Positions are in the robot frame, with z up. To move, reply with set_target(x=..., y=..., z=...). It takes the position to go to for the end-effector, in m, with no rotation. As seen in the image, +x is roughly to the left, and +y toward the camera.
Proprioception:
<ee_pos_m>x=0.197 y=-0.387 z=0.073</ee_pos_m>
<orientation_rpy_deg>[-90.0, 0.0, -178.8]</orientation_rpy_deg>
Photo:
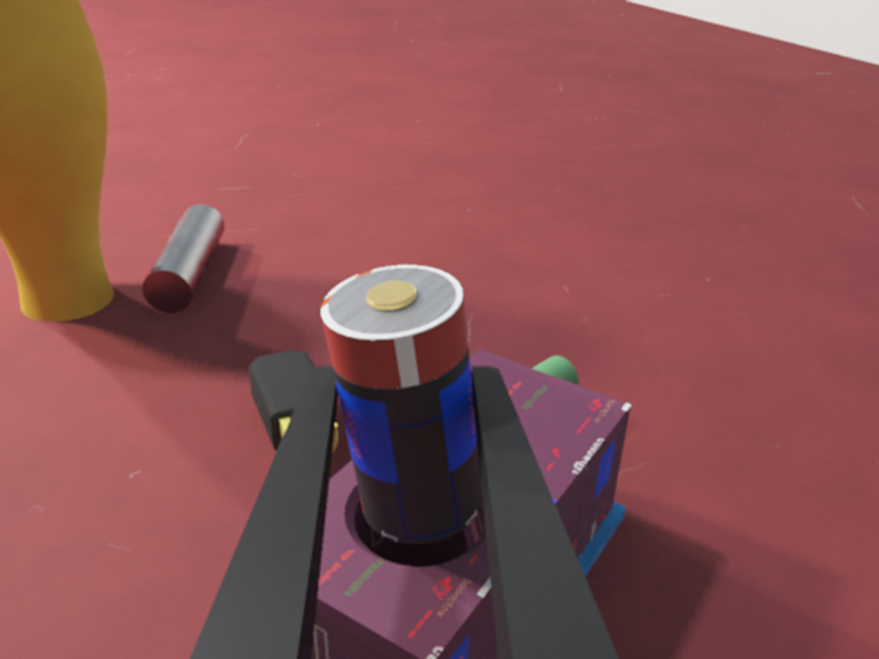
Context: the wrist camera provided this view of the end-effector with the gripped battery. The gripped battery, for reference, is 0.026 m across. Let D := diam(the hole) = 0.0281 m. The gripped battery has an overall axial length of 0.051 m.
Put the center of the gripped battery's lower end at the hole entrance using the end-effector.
set_target(x=0.198, y=-0.386, z=0.070)

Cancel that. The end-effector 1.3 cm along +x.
set_target(x=0.210, y=-0.387, z=0.073)
